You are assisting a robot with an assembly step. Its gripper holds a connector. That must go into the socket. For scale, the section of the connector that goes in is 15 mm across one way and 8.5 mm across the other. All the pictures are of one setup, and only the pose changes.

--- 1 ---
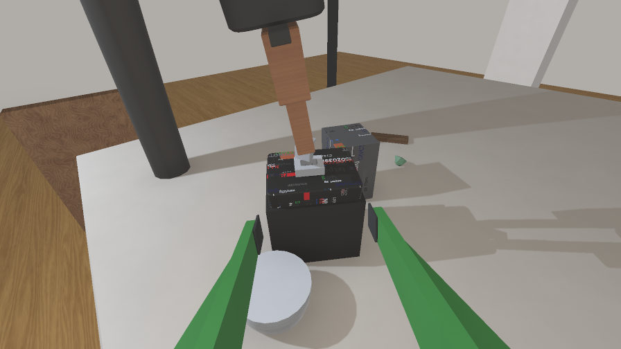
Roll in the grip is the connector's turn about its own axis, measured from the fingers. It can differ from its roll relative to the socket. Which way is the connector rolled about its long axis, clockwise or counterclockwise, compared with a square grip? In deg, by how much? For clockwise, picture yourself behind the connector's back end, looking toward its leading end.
Clockwise, 31 degrees
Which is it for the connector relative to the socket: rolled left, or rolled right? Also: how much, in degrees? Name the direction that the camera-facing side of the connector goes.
Left, 31 degrees
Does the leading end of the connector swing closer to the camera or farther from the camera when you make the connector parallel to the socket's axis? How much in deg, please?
Farther, 1 degree
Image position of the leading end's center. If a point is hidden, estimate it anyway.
(303, 157)
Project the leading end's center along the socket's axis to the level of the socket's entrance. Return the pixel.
(304, 162)

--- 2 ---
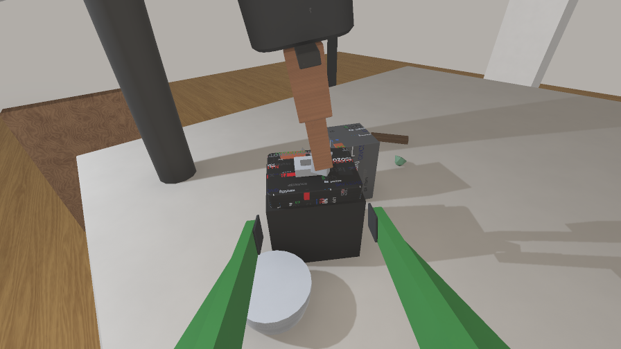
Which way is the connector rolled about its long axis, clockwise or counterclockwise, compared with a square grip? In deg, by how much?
Clockwise, 29 degrees
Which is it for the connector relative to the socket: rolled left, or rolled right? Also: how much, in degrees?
Left, 29 degrees
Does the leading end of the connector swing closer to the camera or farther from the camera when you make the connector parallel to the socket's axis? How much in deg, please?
0 degrees
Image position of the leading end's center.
(320, 171)
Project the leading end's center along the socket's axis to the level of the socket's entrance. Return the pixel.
(320, 172)

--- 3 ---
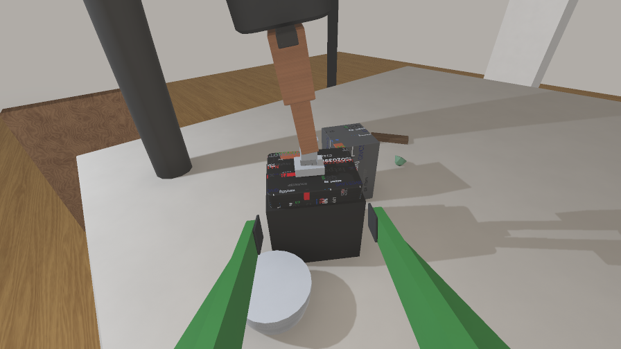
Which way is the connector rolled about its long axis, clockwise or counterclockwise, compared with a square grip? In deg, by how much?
0 degrees
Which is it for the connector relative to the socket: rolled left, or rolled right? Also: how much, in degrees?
0 degrees
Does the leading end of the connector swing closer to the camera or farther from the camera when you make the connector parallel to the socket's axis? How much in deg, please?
0 degrees
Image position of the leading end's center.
(308, 157)
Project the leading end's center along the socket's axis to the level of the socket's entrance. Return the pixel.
(308, 162)

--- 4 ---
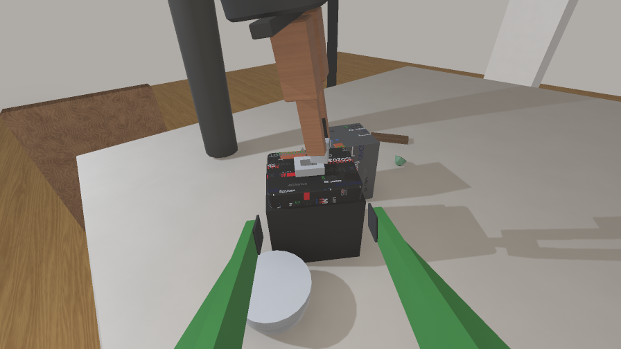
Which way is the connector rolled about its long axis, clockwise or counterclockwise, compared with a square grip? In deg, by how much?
0 degrees
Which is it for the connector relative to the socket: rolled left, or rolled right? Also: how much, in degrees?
Left, 18 degrees
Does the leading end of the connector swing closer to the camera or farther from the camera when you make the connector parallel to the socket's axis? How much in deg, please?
0 degrees
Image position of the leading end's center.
(319, 160)
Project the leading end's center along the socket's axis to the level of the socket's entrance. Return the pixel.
(319, 169)

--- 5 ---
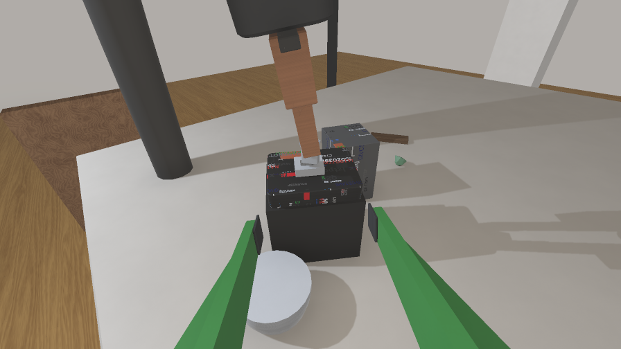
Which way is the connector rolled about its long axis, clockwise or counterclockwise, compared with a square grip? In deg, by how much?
Clockwise, 21 degrees
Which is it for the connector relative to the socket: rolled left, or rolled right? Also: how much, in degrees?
Left, 21 degrees
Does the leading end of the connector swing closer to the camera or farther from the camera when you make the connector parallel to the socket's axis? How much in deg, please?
Farther, 4 degrees
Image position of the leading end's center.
(310, 161)
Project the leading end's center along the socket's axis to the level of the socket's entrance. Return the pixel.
(310, 164)

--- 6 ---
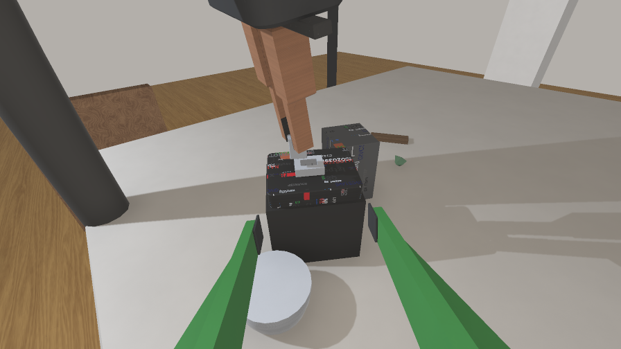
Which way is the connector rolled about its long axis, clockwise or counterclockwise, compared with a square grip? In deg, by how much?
Clockwise, 25 degrees
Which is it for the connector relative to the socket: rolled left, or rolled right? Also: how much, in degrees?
Left, 2 degrees
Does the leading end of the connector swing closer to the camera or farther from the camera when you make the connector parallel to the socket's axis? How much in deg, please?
Farther, 2 degrees
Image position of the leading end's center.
(298, 156)
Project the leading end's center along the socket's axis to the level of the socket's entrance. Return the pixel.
(298, 164)

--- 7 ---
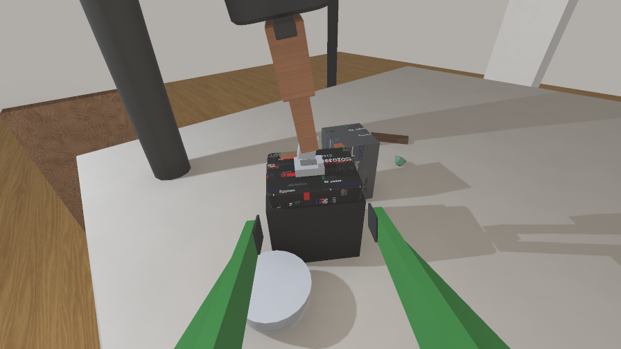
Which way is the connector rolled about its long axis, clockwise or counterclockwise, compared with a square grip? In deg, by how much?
0 degrees
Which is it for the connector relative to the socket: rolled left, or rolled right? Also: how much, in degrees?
0 degrees
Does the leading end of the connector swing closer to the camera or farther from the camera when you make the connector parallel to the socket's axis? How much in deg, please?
Farther, 2 degrees
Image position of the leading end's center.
(305, 156)
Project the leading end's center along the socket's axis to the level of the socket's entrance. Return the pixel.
(306, 165)

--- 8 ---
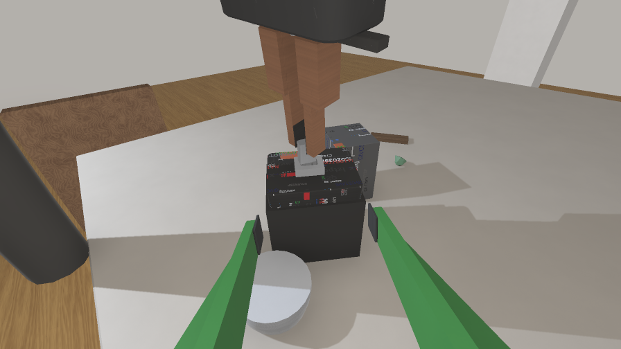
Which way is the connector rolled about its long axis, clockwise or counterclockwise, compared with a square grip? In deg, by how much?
Clockwise, 24 degrees
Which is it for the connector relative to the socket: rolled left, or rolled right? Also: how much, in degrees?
Right, 15 degrees
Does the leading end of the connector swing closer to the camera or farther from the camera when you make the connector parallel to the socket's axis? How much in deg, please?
Farther, 3 degrees
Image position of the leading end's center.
(306, 160)
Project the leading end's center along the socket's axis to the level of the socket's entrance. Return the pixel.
(306, 162)
